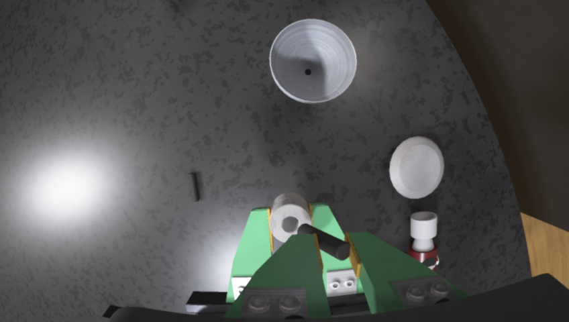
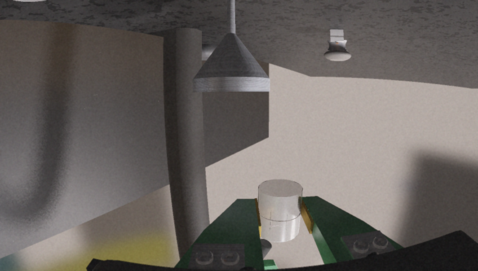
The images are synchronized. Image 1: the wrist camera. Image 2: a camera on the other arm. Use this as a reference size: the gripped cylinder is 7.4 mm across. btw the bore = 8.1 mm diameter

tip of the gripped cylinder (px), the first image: [303, 230]
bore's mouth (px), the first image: [290, 224]
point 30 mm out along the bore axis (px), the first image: [292, 251]
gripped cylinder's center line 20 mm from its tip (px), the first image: [329, 243]
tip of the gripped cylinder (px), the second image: [266, 243]
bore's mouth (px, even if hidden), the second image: [277, 230]
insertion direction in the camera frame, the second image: [-0.01, -0.98, -0.18]
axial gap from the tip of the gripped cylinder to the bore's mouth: 6.5 mm
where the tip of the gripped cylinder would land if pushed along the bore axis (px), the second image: [266, 232]
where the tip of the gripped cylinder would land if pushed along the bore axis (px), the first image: [302, 225]
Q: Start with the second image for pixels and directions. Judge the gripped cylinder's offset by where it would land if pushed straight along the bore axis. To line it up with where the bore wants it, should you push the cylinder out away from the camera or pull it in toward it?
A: Push out
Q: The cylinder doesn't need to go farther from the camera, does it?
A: Yes, it does.
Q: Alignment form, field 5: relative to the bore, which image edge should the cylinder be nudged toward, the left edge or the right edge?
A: Right edge
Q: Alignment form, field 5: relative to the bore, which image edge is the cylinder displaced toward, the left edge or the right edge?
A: Left edge
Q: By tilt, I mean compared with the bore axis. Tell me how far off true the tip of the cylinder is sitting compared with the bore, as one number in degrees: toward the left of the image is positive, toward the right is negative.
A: -27°
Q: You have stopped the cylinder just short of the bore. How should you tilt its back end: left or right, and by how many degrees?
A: Right, 27°
